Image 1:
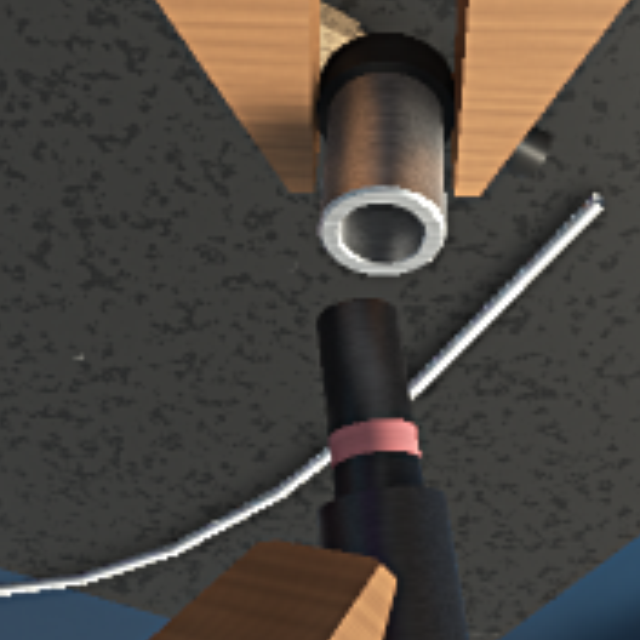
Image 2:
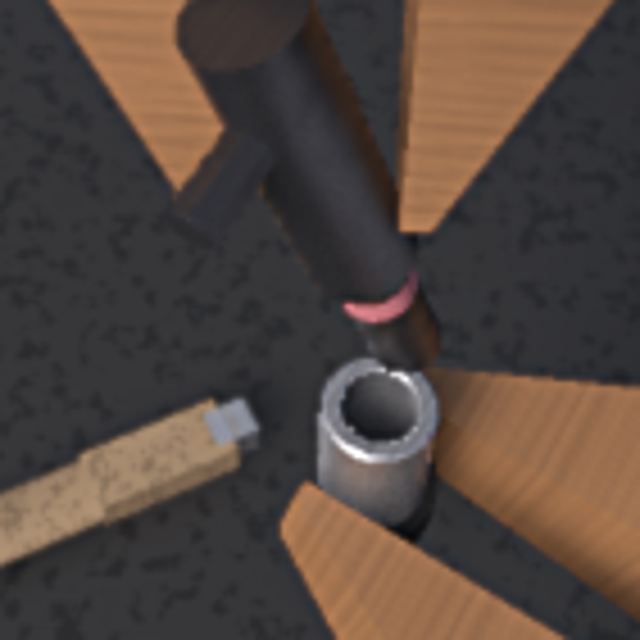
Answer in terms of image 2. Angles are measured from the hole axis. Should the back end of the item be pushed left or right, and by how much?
Right, 18°

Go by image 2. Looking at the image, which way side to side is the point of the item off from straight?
Right

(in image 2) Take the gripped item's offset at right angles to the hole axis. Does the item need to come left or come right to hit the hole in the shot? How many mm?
Left, 2.0 mm

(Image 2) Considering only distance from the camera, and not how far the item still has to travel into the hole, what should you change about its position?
Move it closer to the camera

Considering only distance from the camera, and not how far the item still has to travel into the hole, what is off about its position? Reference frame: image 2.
It is too far from the camera
